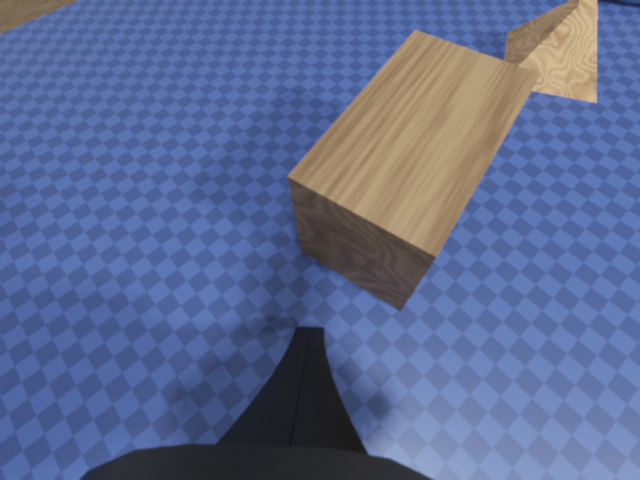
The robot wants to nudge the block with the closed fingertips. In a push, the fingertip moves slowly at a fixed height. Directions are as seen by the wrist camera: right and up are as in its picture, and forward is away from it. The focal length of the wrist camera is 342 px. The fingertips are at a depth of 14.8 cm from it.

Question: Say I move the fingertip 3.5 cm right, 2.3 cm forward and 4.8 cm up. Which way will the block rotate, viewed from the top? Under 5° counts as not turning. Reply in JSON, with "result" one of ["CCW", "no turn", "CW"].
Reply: {"result": "no turn"}

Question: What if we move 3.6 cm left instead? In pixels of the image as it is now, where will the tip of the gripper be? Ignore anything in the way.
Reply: (227, 330)

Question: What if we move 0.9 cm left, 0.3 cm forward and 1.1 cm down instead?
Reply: (290, 353)
